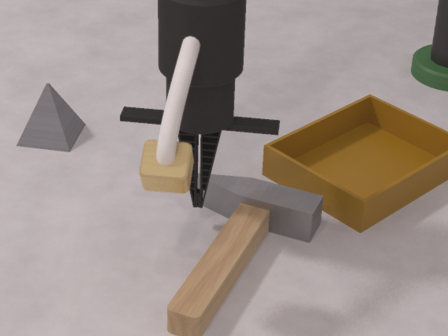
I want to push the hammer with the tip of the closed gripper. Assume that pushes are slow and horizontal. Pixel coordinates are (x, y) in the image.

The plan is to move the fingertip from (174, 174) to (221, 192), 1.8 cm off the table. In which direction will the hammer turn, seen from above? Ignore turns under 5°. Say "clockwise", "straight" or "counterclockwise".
counterclockwise
